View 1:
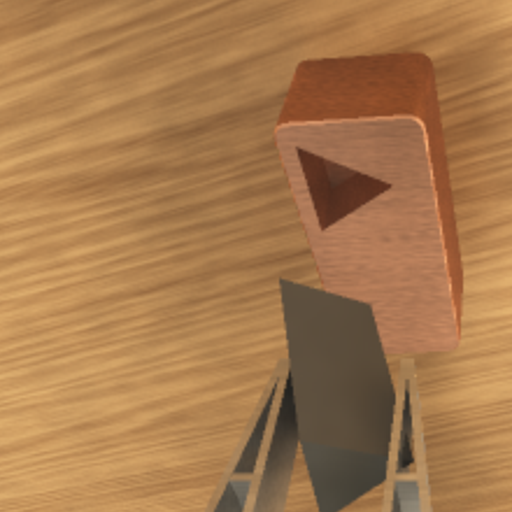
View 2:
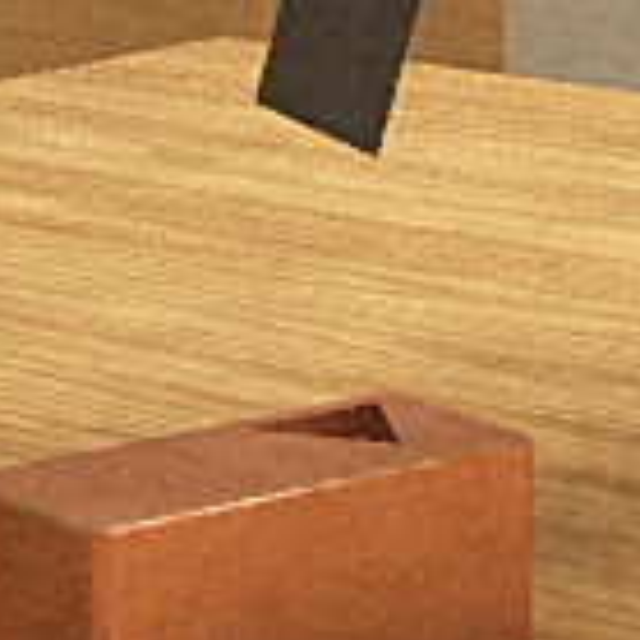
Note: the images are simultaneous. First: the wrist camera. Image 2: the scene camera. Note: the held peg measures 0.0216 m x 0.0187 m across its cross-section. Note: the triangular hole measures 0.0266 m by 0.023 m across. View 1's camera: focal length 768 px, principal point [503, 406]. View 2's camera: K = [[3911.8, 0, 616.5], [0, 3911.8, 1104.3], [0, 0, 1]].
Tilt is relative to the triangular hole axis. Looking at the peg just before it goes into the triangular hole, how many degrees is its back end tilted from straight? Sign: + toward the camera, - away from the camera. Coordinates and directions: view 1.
+13°

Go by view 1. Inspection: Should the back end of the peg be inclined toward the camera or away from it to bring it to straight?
The back end should be inclined 13° away from the camera.

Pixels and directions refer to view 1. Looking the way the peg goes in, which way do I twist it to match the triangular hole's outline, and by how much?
Counterclockwise, 4°

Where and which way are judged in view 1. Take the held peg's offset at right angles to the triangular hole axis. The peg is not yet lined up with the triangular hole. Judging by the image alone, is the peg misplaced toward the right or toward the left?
Toward the right

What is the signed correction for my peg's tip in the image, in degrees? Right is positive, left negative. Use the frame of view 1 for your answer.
12°

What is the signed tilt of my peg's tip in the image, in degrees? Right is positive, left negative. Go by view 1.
-12°

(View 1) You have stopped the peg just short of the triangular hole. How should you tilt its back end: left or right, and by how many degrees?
Left, 12°
